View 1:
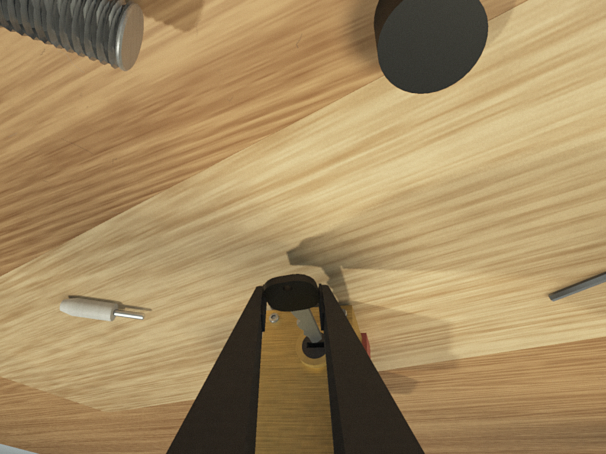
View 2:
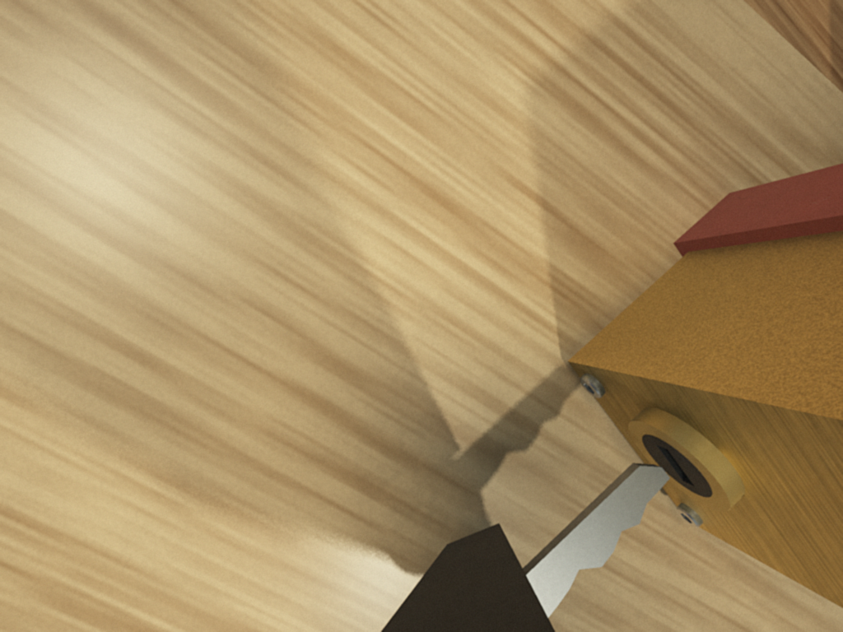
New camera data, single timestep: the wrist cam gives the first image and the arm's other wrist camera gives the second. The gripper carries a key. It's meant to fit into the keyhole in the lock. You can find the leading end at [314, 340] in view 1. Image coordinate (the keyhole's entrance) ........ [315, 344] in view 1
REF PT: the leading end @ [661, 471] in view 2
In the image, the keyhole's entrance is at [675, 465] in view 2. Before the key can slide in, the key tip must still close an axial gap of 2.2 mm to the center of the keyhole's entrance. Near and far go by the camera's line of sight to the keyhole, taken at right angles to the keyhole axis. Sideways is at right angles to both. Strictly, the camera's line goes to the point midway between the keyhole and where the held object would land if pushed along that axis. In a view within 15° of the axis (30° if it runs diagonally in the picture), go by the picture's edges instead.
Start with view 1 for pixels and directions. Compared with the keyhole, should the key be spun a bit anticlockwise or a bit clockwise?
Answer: clockwise
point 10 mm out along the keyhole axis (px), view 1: [311, 336]
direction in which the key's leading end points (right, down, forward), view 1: [0.24, 0.66, 0.71]
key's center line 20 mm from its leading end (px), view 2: [583, 546]
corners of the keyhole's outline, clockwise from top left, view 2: [656, 444], [667, 449], [695, 486], [683, 480]
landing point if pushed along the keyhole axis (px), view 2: [670, 462]
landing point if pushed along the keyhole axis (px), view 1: [315, 342]
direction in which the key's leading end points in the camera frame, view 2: [0.76, -0.63, 0.15]
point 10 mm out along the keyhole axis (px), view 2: [637, 503]
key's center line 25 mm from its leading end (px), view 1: [302, 316]

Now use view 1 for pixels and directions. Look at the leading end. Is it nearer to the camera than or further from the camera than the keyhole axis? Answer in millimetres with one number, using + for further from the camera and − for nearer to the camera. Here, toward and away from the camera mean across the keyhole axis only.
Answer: 1.2

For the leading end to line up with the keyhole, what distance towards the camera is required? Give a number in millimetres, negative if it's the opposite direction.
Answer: 1.2
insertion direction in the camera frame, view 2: [0.76, -0.63, 0.16]

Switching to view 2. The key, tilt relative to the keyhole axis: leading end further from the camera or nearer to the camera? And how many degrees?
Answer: 0°
